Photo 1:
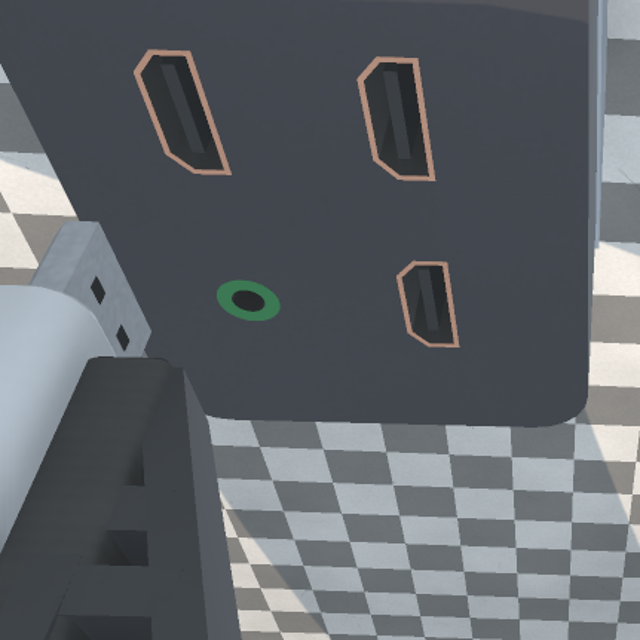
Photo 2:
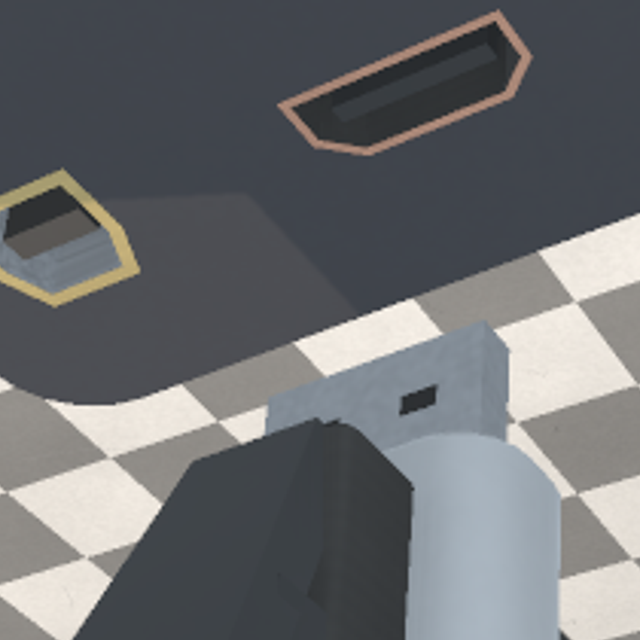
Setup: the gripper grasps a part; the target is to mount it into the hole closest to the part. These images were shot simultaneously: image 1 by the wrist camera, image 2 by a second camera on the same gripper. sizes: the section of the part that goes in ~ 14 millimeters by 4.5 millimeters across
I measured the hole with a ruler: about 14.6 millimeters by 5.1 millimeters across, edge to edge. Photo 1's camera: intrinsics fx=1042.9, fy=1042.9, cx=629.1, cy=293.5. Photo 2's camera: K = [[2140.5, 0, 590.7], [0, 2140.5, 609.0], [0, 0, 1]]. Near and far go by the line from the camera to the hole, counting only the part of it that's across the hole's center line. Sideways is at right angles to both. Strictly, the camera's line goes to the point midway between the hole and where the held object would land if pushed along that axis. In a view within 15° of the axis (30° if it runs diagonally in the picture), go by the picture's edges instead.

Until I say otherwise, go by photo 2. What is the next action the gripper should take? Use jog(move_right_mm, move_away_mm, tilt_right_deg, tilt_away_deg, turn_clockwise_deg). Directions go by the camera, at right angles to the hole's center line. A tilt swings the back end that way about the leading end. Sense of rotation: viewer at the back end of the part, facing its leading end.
jog(-0.2, -0.2, 0, 0, 0)
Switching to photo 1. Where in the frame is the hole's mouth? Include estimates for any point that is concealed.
(181, 115)
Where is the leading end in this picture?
(101, 276)
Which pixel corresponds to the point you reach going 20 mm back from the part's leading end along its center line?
(7, 474)
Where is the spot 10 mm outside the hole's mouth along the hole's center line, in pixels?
(149, 181)
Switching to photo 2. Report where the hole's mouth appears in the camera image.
(412, 92)
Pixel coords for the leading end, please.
(396, 379)
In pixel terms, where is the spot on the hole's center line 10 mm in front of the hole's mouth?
(404, 212)
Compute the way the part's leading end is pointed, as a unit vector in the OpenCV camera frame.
[0.00, -0.83, 0.55]
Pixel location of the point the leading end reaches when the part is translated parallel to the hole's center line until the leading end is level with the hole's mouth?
(415, 95)
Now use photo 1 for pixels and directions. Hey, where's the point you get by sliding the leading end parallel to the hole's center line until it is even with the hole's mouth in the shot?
(178, 115)
